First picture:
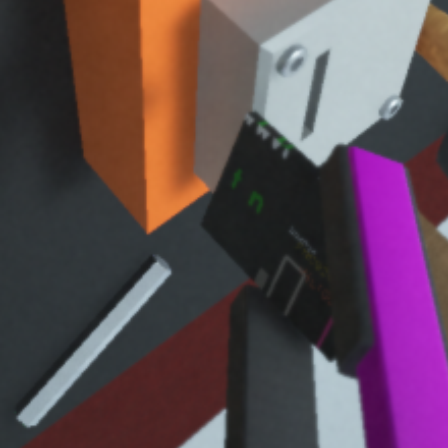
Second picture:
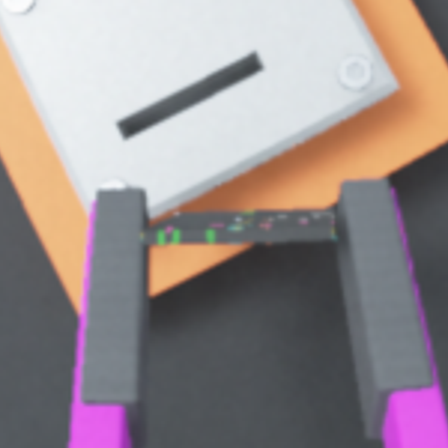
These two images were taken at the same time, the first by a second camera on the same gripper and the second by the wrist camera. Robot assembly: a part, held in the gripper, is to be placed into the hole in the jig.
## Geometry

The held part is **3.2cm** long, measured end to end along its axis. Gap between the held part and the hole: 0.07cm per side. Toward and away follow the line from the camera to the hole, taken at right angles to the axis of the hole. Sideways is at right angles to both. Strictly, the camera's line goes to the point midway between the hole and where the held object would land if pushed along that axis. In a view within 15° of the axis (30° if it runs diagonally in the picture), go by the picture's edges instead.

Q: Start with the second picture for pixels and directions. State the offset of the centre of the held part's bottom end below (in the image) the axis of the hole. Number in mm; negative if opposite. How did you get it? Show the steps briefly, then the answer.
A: Leading end at (257, 216), hole at (190, 96)
Gap along the axis ≈ 1.1 mm
Pushed straight in, it lands at (257, 216)
Its miss has a component of 120.3 px toward the bottom of the picture
Scale that way ≈ 6.3 px/mm
Offset = 120.3 / 6.3 = 19.1 mm
Final answer: 19.1
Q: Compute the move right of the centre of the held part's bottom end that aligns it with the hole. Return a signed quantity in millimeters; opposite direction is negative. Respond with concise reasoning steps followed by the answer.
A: Leading end at (257, 216), hole at (190, 96)
Gap along the axis ≈ 1.1 mm
Pushed straight in, it lands at (257, 216)
Its miss has a component of 67.3 px right
Scale that way ≈ 6.37 px/mm
Offset = 67.3 / 6.37 = 10.6 mm
Final answer: -10.6
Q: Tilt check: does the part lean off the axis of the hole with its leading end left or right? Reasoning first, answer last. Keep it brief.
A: Leading end at (257, 216)
30 mm back along its center line: (238, 234)
If it were straight, that would be at (257, 223)
The difference has a component of 18.5 px left
At about 8.01 px/mm, that's 18.5 / 8.01 = 2.3 mm
Its tail end leans asin(2.3 / 30) = 4° that way, so its leading end points right
Final answer: Right
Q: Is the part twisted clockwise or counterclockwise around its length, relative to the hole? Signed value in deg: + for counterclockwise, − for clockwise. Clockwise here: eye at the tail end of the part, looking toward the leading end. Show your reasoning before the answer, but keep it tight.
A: Across its leading end, its midline runs from (257, 209) to (257, 222)
Matched to the hole, that would run from (254, 210) to (260, 222)
So it's rolled about 25° clockwise
Final answer: -25
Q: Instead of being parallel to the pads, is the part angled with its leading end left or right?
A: Right
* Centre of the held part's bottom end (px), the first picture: (226, 168)
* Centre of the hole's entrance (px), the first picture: (314, 97)
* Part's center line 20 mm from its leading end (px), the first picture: (308, 249)
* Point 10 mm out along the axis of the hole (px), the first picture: (353, 133)
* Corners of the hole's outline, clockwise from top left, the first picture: (316, 57), (330, 47), (312, 133), (299, 142)
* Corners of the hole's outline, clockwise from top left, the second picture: (114, 122), (256, 49), (266, 69), (124, 142)
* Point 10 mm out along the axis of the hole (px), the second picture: (185, 90)
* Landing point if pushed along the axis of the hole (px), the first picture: (222, 164)
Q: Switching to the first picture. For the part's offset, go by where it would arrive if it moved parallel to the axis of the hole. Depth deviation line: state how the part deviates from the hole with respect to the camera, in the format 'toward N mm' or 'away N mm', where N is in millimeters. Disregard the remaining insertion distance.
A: toward 9.8 mm
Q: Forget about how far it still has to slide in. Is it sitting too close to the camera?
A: Yes
